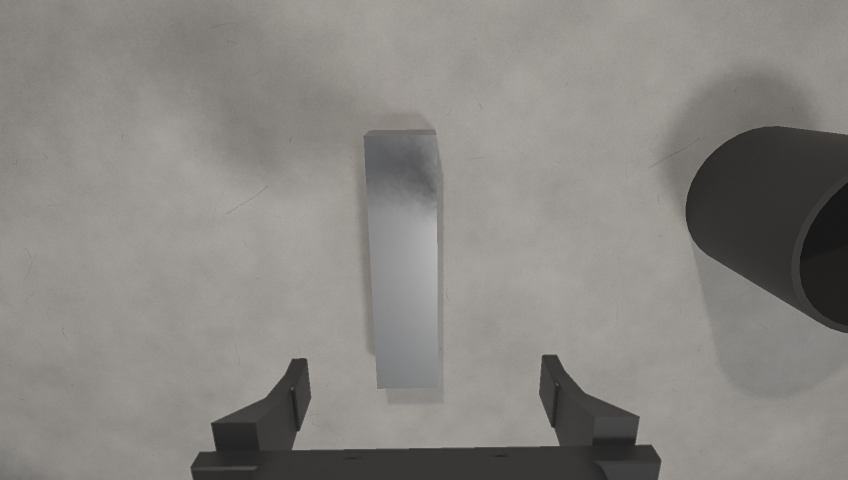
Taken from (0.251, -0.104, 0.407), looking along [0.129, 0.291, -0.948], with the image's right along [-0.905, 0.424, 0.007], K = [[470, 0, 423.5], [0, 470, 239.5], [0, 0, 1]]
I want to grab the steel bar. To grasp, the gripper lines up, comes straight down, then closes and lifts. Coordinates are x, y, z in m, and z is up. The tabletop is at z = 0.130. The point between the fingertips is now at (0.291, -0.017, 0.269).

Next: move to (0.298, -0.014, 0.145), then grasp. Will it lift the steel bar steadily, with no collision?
Yes.

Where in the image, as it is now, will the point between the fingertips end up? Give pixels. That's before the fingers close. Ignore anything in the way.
(415, 262)

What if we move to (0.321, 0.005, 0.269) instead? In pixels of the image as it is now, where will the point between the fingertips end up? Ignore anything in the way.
(377, 454)

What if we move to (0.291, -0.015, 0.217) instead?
(426, 312)

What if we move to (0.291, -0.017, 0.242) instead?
(424, 336)

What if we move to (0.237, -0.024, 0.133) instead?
(500, 200)
